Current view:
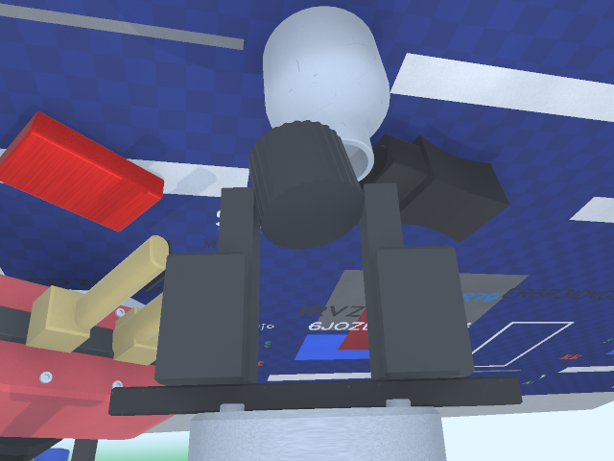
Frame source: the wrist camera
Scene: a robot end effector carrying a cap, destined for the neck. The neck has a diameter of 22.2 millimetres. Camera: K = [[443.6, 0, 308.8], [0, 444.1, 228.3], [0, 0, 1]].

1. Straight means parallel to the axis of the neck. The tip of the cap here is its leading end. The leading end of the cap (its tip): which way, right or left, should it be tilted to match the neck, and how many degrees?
Right, 7°
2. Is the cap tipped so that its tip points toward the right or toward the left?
Its tip points toward the left.
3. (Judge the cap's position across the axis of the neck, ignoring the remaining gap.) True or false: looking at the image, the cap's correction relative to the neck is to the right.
True
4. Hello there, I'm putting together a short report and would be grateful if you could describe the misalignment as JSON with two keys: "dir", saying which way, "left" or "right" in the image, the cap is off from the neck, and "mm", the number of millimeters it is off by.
{"dir": "left", "mm": 12.9}
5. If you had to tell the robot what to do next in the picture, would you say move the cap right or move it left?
I'd say move it right.
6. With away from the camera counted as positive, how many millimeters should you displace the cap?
7.8 mm
